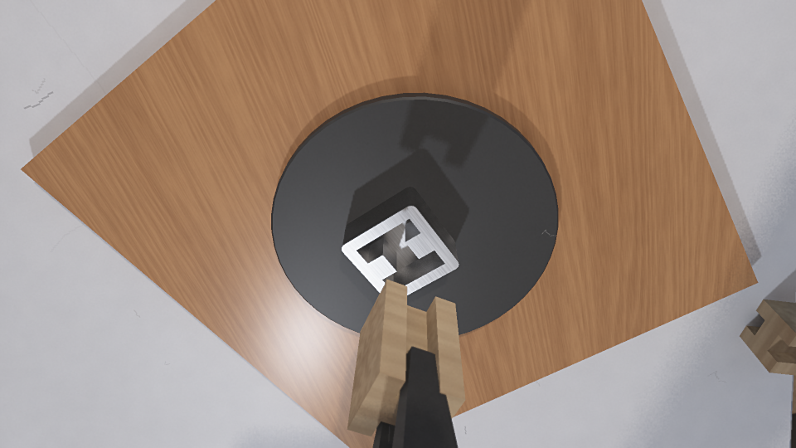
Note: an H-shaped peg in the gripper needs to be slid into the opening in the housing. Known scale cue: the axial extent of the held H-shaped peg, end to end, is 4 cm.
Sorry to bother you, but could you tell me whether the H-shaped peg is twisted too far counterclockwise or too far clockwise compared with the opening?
Counterclockwise
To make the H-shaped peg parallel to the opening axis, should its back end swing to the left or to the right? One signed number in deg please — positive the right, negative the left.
+2
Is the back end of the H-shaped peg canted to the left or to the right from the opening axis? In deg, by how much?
left, 2°
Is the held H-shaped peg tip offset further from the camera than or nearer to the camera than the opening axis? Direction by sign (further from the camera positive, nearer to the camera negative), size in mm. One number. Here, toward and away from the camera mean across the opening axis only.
+3
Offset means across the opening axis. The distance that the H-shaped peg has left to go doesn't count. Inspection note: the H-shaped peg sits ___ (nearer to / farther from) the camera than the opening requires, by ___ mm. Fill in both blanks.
Farther from, 3 mm
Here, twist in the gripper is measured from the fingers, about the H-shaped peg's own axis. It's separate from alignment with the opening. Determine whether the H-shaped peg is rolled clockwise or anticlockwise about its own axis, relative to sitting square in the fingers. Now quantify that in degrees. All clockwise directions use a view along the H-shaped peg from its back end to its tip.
0°
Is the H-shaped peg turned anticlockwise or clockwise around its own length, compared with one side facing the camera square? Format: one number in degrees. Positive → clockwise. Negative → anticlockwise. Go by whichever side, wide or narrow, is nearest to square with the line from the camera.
+22
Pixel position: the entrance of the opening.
(400,257)
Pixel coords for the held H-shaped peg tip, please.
(406,317)
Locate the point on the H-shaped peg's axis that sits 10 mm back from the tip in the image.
(406,338)
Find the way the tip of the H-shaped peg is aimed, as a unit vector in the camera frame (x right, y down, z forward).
[0.03, -0.51, 0.86]
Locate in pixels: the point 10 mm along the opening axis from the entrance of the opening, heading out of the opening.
(401,272)
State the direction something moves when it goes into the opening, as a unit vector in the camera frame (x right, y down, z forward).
[0.00, -0.52, 0.86]
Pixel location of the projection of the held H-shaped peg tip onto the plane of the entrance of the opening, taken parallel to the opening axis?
(405,262)
